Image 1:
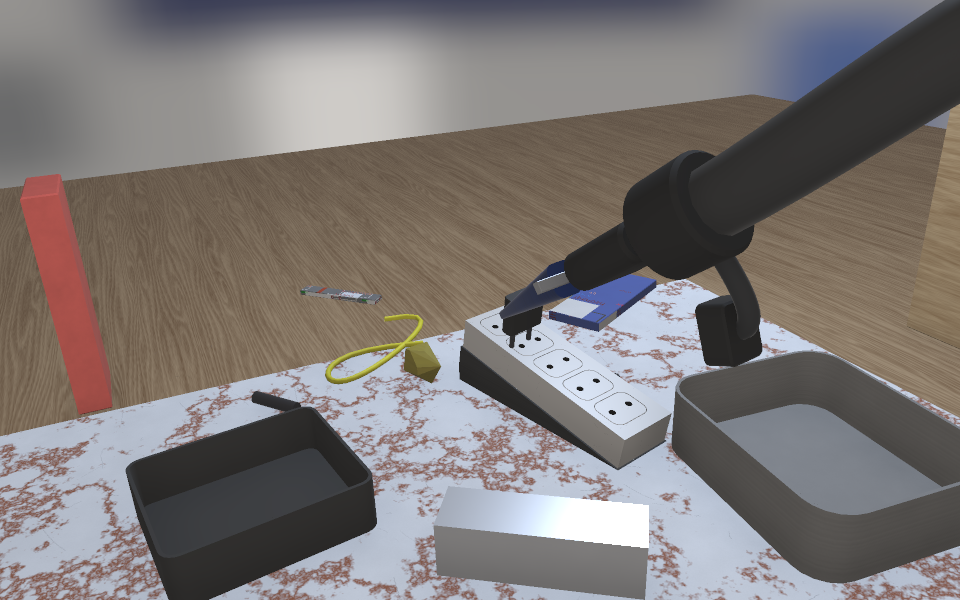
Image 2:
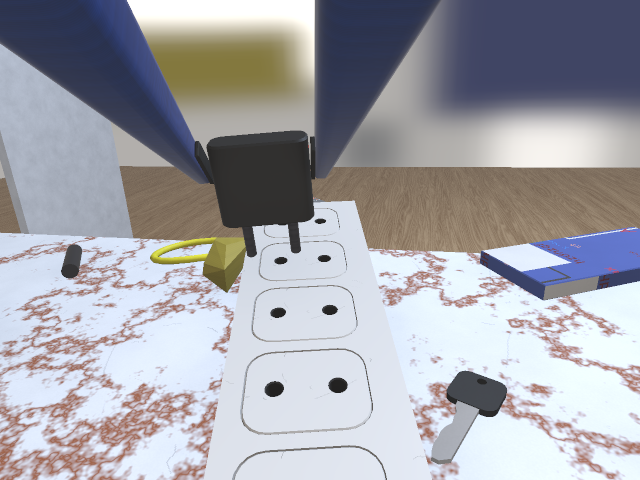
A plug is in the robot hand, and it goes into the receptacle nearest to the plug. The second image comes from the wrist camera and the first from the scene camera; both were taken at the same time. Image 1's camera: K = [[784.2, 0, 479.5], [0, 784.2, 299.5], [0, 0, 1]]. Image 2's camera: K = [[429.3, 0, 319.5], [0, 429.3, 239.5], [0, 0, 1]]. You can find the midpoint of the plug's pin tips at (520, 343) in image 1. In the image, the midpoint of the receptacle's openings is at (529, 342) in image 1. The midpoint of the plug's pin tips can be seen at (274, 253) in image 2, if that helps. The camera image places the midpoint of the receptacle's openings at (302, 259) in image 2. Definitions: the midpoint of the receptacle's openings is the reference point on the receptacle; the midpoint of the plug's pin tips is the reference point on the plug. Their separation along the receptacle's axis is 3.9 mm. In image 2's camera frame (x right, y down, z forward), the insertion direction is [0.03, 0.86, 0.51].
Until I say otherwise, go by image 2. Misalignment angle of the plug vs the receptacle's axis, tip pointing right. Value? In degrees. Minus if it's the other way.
+2
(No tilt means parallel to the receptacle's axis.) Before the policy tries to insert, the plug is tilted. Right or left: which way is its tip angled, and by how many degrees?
Right, 2 degrees
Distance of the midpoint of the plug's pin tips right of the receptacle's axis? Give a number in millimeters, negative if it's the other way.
-12.1
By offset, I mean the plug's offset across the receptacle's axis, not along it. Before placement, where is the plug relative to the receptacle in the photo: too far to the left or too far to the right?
It's too far to the left.
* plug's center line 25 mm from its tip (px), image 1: (522, 318)
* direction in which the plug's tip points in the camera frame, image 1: [-0.06, 0.83, 0.55]
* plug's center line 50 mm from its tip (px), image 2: (257, 140)
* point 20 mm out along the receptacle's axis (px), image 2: (300, 219)
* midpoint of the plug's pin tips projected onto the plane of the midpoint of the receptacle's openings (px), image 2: (274, 260)
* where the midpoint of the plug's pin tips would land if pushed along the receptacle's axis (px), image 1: (519, 346)
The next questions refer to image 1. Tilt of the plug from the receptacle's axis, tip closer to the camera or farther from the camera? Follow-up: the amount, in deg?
farther, 2°
